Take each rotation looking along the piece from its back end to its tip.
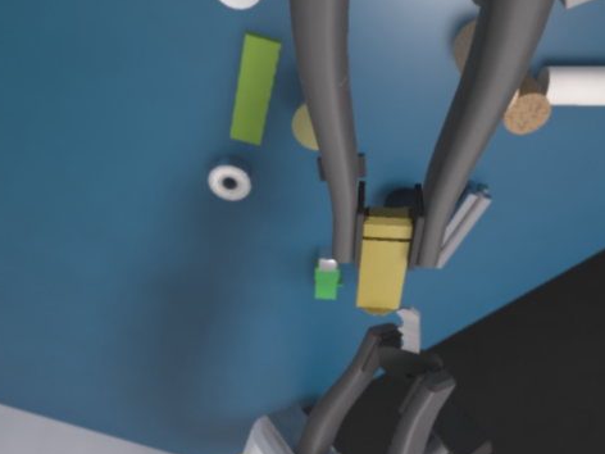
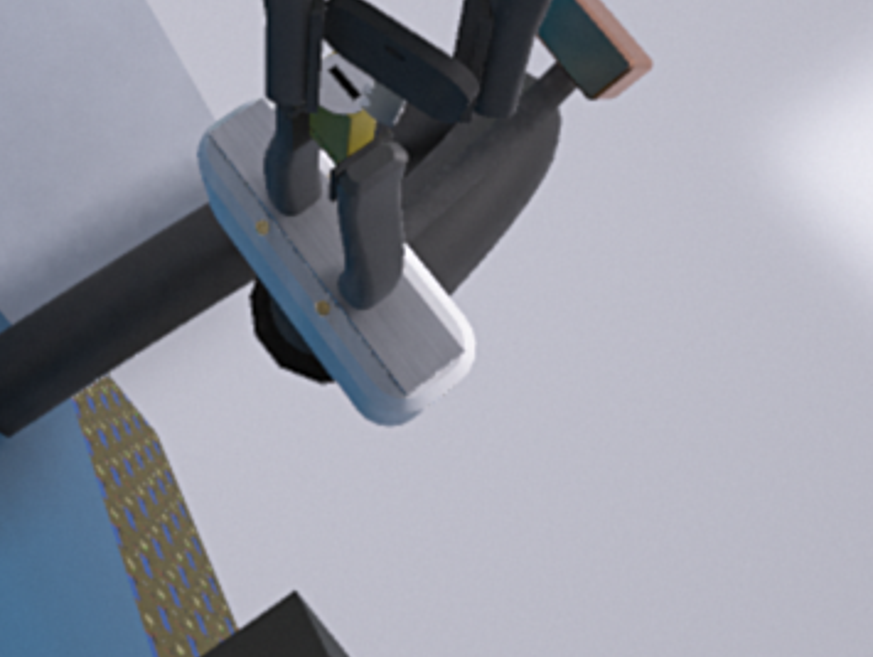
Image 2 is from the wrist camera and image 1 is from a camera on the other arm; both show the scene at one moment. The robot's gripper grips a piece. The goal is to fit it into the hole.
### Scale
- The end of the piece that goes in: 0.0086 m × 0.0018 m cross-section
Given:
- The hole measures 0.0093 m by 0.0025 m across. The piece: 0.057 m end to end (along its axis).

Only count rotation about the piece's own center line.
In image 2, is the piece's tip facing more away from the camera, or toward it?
away

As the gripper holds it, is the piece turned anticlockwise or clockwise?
clockwise
